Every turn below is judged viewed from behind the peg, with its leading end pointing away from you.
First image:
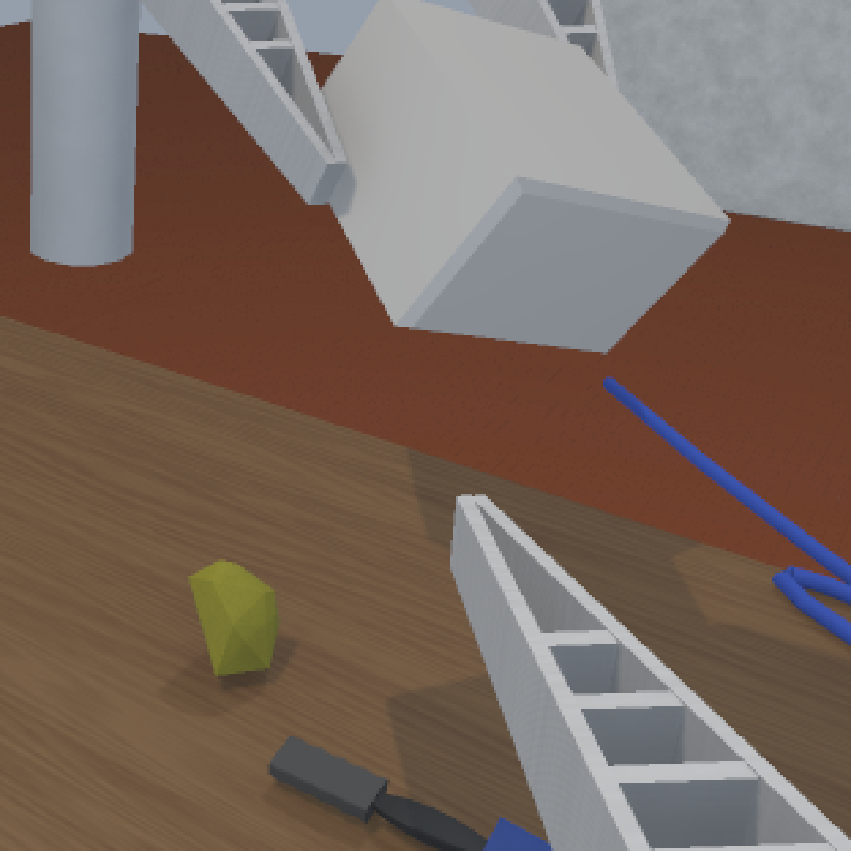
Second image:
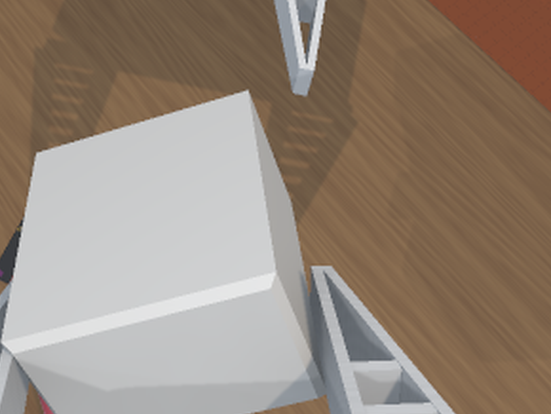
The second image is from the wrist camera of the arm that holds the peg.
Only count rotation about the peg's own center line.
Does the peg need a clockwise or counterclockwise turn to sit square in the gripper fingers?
Clockwise
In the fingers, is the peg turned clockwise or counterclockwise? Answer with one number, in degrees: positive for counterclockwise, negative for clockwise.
18
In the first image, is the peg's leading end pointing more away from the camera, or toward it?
Toward
